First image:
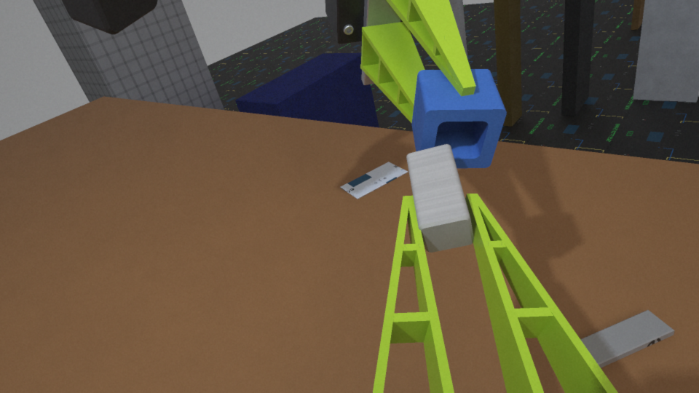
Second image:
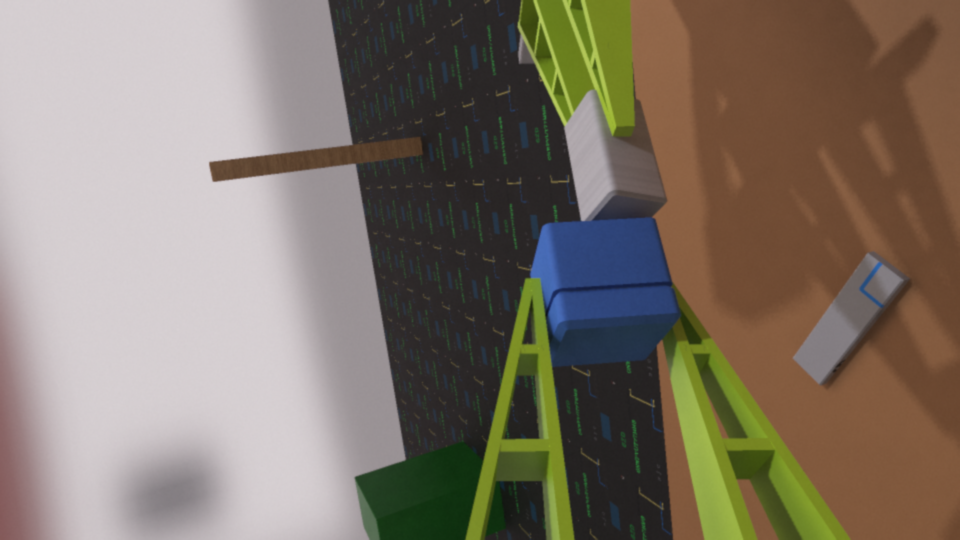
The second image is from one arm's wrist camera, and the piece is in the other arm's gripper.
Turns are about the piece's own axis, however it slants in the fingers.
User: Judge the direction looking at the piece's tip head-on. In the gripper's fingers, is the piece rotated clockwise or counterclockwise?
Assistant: clockwise
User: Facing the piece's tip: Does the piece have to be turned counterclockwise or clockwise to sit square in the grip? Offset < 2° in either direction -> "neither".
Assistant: counterclockwise
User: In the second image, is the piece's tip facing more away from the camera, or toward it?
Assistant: toward
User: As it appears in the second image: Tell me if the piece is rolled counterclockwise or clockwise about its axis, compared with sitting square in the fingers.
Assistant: clockwise
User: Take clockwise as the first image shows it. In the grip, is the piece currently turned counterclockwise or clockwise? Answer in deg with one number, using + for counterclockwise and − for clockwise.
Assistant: 17
